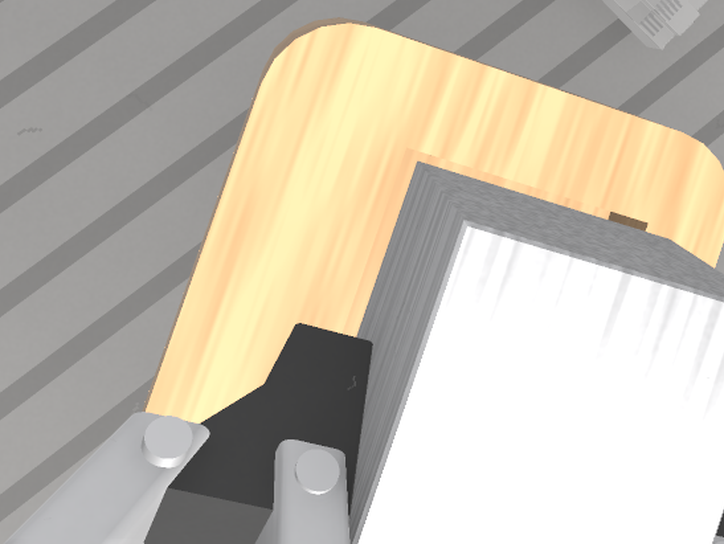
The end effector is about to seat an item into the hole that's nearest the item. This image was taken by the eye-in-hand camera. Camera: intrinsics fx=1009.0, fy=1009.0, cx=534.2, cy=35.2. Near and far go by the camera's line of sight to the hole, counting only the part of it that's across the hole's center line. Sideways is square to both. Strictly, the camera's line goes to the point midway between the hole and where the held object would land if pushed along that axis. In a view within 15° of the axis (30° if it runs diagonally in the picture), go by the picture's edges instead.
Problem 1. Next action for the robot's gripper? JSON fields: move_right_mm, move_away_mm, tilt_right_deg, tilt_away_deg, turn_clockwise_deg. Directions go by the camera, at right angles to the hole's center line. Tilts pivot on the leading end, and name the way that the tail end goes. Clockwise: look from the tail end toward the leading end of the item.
{"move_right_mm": -0.1, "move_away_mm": 0.1, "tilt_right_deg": 0, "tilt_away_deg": 0, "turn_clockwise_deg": 0}
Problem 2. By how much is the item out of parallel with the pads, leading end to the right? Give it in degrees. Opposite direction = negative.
+0.2
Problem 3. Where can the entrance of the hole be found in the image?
(474, 353)
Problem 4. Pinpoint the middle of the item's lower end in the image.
(487, 375)
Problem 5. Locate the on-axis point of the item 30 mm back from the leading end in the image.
(543, 480)
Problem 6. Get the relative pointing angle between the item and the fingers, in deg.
34.7 degrees
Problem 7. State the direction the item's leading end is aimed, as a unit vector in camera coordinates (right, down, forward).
[-0.25, -0.05, 0.97]
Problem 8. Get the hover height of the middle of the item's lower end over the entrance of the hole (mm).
9.0 mm
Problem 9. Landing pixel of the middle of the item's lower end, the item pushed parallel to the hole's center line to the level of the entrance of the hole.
(474, 352)
